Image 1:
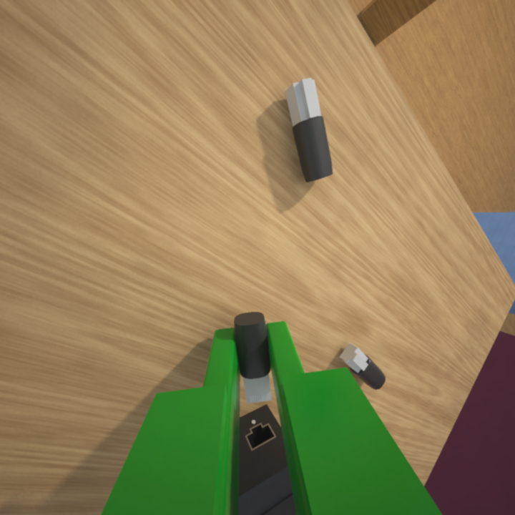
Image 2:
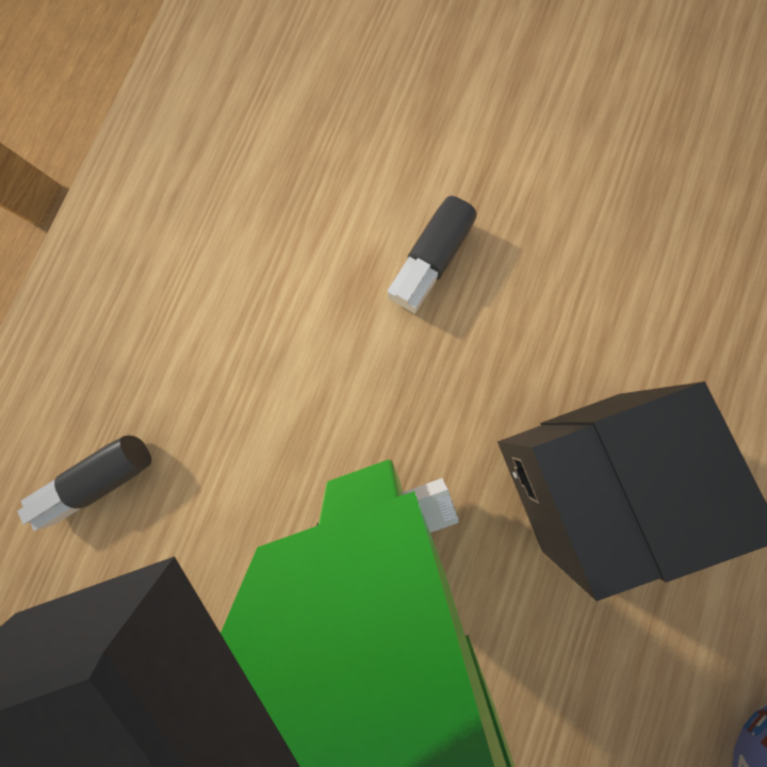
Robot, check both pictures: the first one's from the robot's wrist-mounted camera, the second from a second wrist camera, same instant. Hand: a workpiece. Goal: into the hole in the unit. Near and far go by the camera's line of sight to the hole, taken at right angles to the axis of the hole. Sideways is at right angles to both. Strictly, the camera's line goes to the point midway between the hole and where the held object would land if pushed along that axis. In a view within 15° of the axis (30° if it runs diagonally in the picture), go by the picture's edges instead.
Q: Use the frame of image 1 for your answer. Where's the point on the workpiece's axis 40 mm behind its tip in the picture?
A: (249, 319)
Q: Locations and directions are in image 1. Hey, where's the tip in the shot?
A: (258, 396)
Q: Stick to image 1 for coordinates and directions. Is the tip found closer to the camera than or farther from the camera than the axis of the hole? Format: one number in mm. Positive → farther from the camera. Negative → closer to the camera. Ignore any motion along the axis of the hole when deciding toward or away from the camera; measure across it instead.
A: 0.5
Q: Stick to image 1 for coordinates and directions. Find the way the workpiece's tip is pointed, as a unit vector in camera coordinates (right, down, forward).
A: [0.10, 0.97, 0.23]
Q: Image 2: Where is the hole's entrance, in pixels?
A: (524, 479)
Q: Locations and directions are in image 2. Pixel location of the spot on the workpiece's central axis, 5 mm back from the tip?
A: (435, 505)
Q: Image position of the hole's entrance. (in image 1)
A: (260, 436)
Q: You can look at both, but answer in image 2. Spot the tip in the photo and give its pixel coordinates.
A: (451, 499)
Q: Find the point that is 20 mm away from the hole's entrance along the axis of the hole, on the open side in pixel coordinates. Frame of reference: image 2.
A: (462, 502)
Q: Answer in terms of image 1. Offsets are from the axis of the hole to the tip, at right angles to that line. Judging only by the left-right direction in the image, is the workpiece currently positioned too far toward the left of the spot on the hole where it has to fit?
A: No
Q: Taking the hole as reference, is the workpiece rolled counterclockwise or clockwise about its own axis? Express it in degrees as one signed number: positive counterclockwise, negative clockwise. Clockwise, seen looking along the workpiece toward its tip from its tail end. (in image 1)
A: -21
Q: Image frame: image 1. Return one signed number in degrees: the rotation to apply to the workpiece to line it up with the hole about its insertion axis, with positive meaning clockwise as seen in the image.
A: -21
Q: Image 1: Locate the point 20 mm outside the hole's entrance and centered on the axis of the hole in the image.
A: (256, 403)
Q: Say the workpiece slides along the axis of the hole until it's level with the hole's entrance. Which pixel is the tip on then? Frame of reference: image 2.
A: (522, 473)
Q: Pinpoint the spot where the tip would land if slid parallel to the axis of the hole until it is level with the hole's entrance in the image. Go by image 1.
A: (263, 434)
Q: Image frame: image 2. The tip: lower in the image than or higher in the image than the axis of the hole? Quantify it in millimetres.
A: higher, 1.7 mm
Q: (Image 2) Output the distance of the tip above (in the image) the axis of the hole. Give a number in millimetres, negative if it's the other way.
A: 1.7
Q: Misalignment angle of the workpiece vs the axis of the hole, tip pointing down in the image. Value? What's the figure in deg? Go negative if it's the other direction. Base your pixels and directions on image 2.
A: 0
